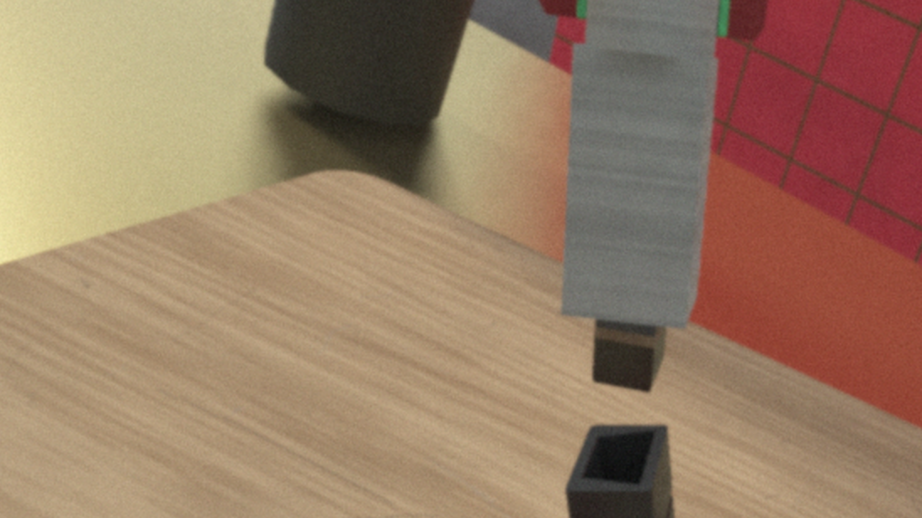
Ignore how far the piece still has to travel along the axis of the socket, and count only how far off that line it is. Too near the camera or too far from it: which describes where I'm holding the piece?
Too near the camera.
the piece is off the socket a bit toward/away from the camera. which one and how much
toward, 1.4 mm
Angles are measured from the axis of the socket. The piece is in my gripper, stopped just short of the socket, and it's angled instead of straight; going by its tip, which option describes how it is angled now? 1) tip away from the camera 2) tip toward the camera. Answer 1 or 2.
2
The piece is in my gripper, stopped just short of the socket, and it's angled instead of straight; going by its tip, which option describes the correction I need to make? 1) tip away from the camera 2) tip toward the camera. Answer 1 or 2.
1
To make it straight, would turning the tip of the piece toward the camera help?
No
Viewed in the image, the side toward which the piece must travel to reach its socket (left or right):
Left
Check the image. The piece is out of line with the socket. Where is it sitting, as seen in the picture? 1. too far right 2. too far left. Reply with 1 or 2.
1
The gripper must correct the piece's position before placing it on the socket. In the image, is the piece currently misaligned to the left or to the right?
To the right
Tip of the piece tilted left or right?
Left
